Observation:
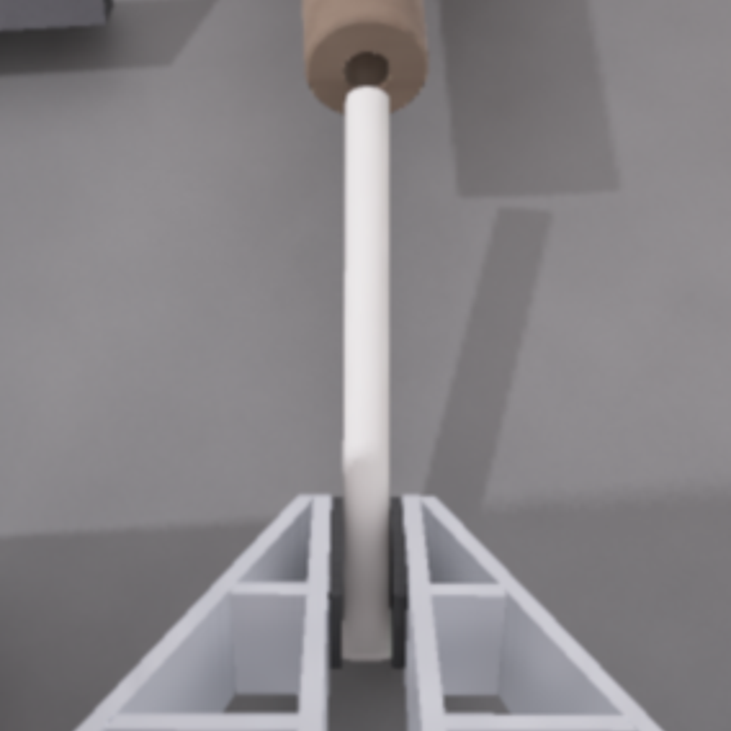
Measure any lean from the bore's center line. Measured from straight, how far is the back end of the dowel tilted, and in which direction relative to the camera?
13°, away from the camera

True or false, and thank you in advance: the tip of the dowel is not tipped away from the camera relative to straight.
True

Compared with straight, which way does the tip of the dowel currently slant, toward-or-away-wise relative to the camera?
Toward the camera

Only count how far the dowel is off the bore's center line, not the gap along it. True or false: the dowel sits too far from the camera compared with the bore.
True

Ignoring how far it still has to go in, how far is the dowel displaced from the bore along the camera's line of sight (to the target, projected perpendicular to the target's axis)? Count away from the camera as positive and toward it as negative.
+2.0 mm

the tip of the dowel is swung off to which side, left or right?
right

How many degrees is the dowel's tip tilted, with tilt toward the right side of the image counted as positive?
3°

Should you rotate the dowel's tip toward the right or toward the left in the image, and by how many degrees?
Toward the left, 3°
